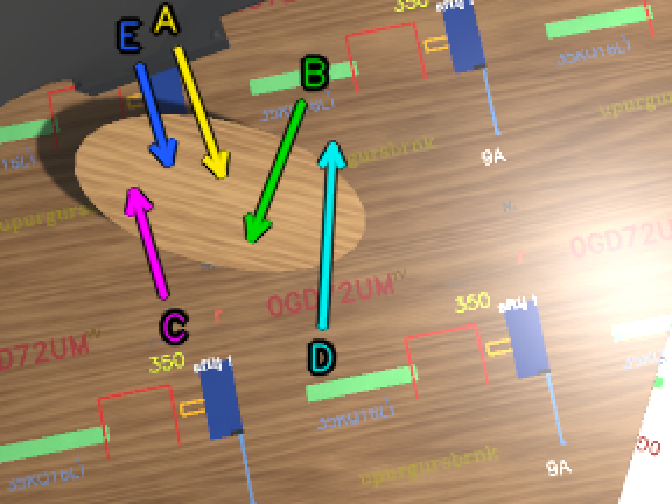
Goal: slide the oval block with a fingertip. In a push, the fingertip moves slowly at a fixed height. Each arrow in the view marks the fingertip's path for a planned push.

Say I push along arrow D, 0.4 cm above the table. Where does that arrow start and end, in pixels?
From [322, 326] to [332, 146]

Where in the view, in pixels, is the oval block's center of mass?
[224, 190]

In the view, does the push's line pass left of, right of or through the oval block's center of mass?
Right of it

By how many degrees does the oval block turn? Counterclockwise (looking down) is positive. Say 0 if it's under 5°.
39
